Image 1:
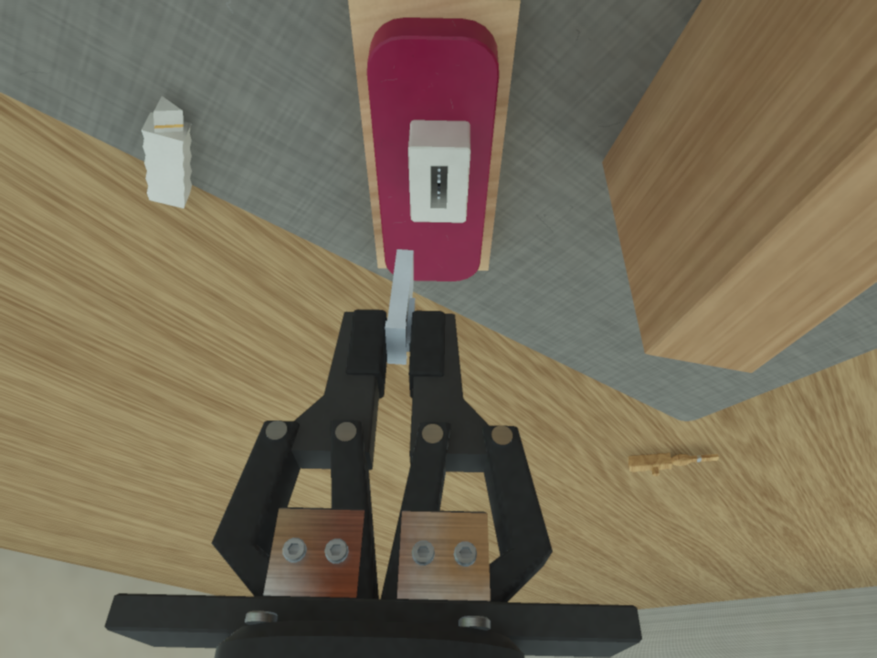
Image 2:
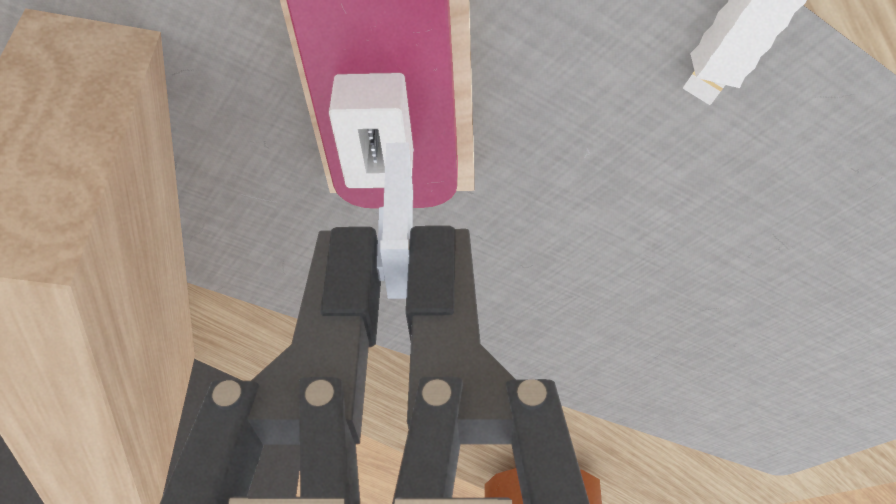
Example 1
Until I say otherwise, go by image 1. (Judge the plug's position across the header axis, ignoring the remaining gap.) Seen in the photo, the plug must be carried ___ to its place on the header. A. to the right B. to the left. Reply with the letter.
A
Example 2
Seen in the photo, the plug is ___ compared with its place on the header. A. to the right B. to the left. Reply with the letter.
B
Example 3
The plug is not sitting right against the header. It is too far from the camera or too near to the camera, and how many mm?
Too far from the camera, by 14 mm.
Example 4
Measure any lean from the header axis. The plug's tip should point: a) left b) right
a
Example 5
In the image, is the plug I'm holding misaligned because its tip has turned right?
Yes
